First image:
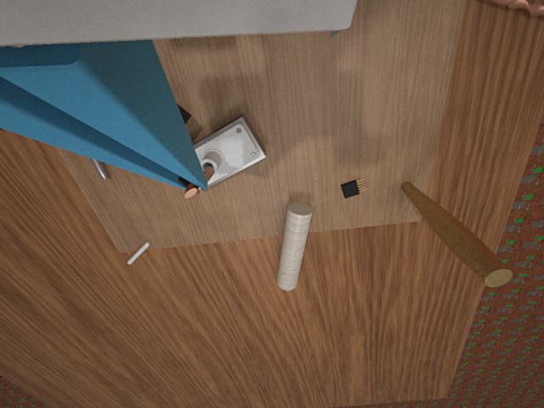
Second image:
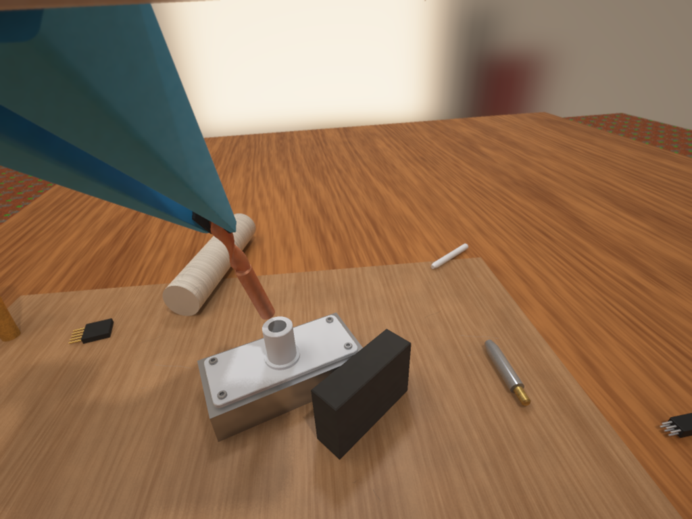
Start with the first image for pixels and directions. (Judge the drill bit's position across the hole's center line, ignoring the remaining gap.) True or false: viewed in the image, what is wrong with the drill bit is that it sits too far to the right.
True
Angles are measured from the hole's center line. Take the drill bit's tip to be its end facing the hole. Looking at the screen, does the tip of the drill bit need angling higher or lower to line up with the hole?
Higher
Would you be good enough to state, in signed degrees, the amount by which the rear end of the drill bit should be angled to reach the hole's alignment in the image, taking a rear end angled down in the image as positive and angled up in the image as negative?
+14.1°
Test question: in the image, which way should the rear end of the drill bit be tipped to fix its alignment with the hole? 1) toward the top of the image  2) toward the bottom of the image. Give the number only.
2
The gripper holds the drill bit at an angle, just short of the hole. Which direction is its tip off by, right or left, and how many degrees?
Left, 7.7 degrees
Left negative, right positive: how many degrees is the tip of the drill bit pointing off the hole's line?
-7.7°
